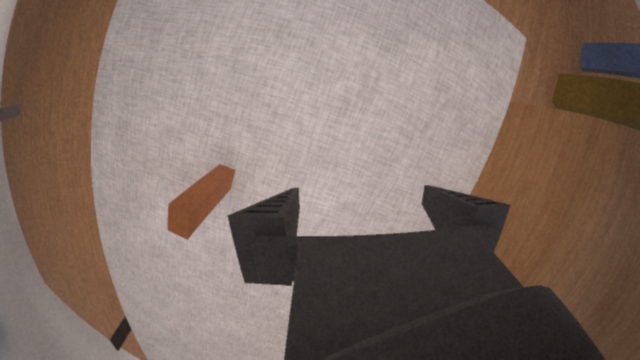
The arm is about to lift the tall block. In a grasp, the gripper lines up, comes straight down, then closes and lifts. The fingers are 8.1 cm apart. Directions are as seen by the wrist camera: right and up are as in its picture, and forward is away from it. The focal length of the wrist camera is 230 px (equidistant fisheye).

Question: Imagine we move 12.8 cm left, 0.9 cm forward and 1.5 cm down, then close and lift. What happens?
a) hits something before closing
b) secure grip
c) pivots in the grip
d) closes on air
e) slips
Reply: b

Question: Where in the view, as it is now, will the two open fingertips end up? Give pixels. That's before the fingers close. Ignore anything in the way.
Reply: (148, 212) and (234, 216)

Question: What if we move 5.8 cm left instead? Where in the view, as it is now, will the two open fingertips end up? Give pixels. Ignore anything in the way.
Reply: (214, 196) and (336, 195)
